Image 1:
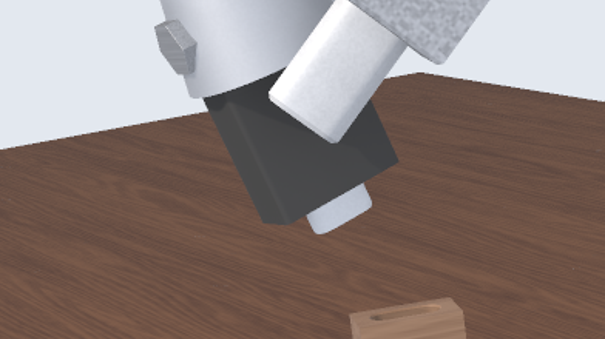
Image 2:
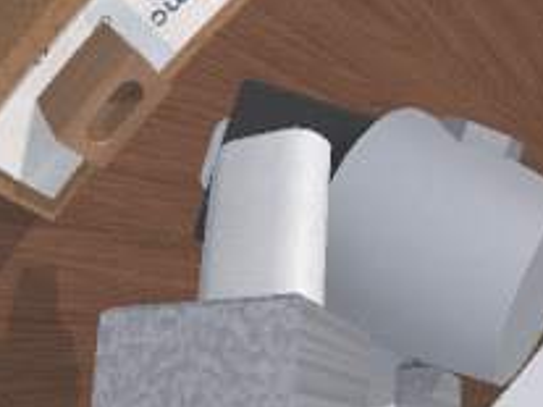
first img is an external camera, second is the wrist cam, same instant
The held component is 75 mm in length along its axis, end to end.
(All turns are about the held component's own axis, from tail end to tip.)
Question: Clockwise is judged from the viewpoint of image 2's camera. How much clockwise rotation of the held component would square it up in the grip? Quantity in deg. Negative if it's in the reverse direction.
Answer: +18

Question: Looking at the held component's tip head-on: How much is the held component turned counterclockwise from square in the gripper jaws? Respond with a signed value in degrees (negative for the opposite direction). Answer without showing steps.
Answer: -18
